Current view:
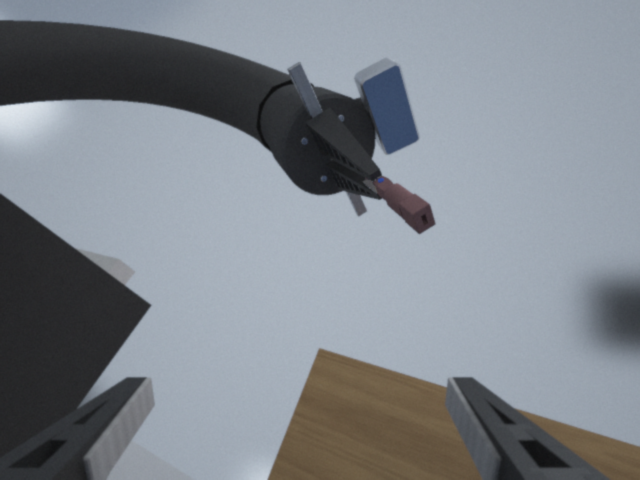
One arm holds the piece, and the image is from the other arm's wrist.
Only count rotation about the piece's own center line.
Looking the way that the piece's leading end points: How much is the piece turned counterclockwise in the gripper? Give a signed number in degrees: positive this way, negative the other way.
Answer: 0
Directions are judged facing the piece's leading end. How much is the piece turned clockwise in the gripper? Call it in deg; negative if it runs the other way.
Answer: 0
